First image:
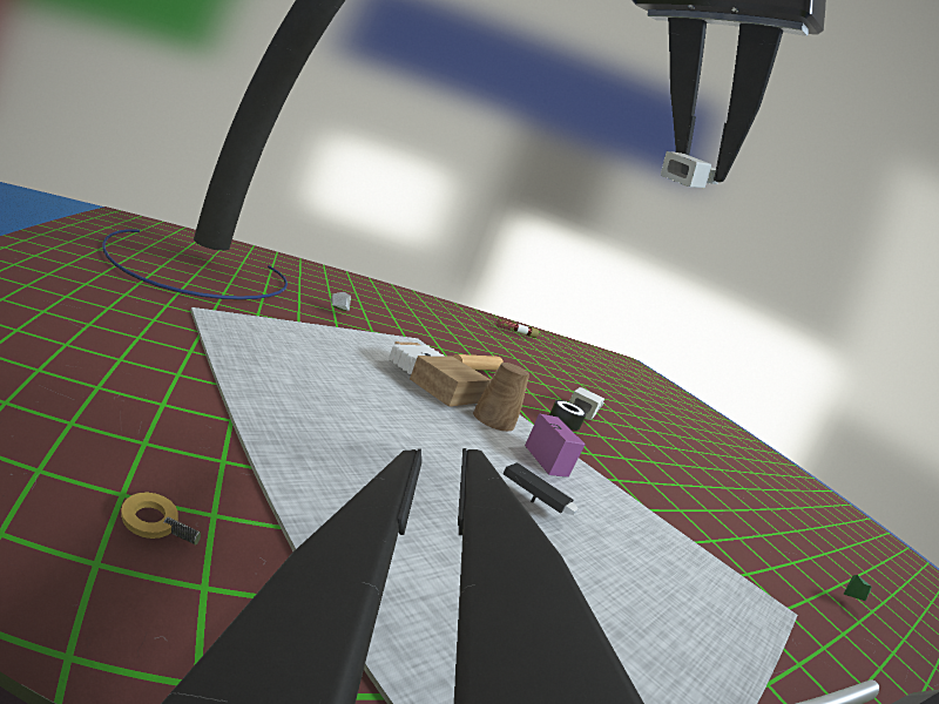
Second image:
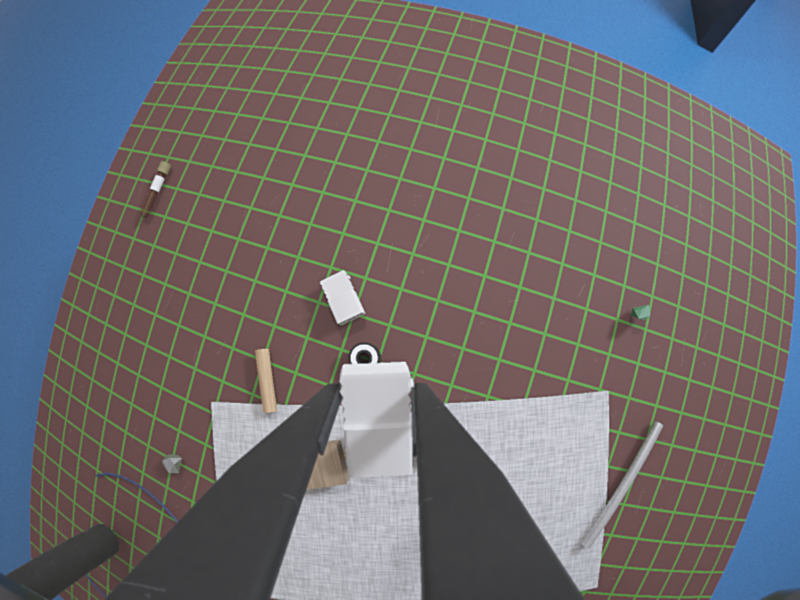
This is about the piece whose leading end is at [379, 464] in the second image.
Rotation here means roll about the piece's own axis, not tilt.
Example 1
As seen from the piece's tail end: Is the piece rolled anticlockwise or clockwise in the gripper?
anticlockwise

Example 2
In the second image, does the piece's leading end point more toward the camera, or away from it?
away
